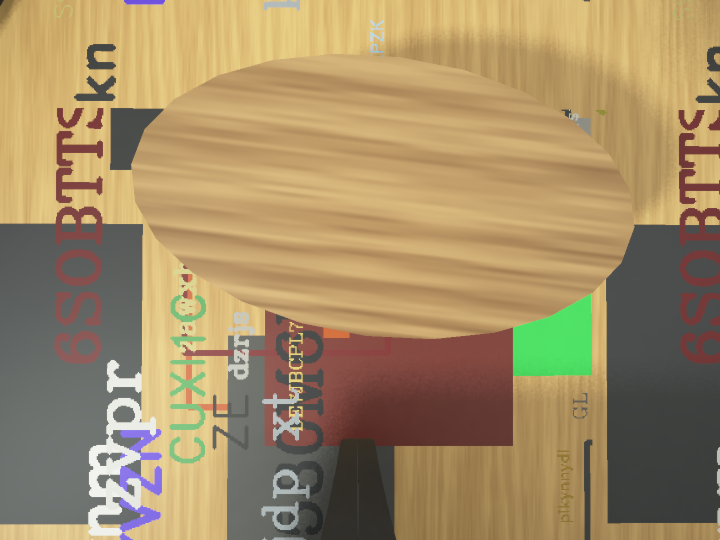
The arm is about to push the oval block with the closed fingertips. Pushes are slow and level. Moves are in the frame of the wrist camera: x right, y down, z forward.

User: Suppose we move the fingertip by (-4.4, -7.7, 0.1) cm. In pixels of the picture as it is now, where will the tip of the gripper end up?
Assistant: (188, 146)

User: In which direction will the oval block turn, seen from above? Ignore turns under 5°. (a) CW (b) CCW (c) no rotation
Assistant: a

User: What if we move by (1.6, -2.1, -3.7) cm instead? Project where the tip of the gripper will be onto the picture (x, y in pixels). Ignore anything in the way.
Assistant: (443, 398)
